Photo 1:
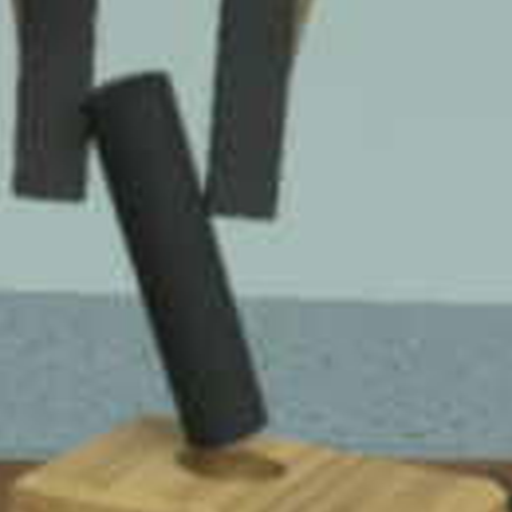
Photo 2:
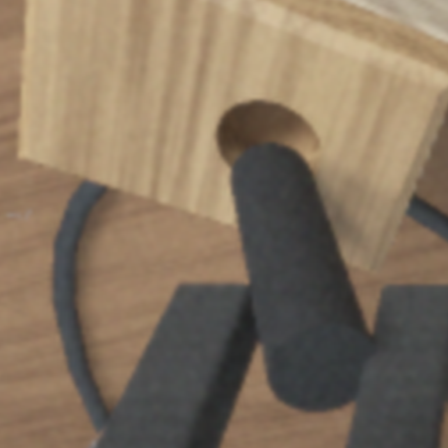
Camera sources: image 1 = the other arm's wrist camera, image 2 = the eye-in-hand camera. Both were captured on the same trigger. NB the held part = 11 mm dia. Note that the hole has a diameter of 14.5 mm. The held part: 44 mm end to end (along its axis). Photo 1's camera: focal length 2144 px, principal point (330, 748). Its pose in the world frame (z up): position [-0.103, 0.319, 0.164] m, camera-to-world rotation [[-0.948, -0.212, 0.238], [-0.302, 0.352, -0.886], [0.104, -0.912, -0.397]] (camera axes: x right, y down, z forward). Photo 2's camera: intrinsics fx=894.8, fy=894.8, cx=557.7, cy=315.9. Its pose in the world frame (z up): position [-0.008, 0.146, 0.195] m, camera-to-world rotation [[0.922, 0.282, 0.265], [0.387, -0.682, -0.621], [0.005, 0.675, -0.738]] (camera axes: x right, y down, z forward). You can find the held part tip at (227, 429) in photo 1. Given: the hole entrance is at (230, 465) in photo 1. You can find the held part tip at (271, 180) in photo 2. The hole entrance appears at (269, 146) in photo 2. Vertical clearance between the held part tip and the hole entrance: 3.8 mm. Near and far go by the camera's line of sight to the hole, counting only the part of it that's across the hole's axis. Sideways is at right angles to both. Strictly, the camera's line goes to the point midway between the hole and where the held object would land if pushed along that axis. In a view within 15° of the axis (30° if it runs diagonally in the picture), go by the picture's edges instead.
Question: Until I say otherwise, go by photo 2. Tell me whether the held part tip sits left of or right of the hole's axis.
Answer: right
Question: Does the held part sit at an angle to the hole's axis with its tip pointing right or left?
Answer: left
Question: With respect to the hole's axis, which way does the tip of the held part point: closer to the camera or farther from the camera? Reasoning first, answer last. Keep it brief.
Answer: Tip at (271, 180)
30 mm back along its center line: (303, 294)
If it were straight, that would be at (210, 329)
The difference has a component of 51.7 px closer to the camera
At about 6.3 px/mm, that's 51.7 / 6.3 = 8.2 mm
Its back end leans asin(8.2 / 30) = 16° that way, so its tip points farther from the camera
=> farther
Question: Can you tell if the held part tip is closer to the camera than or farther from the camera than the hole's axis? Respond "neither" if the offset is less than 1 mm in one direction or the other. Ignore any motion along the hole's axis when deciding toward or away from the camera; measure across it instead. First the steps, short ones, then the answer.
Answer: Photo 2: tip at (271, 180), hole at (269, 146)
Photo 1: tip at (227, 429), hole at (230, 465)
Let g be the gap along the axis, d the offset away from photo 2's camera, and s the offset to the right in photo 2
s ≈ 2.0 mm
In photo 2 it looks 4.0 mm out along the axis: 0.58 g + 0.81 d - 0.01 s = 4.0
In photo 1 it looks 4.4 mm out along the axis: 0.96 g + 0.25 d + 0.12 s = 4.4
Solving: g = 3.7 mm, d = 2.3 mm
=> farther
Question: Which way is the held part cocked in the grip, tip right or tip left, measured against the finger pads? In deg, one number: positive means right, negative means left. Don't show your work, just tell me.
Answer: -21
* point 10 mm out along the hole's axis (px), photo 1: (237, 387)
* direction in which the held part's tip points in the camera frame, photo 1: [0.25, 0.82, 0.51]
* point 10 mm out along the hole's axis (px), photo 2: (251, 187)
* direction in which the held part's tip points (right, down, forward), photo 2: [-0.36, -0.54, 0.76]
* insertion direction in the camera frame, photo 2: [-0.01, -0.68, 0.74]
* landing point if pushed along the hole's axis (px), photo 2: (278, 164)
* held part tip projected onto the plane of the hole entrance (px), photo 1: (224, 458)
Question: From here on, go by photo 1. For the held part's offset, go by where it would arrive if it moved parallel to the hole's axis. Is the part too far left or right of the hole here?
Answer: left
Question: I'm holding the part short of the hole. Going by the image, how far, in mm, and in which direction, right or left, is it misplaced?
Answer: 0.8 mm, left
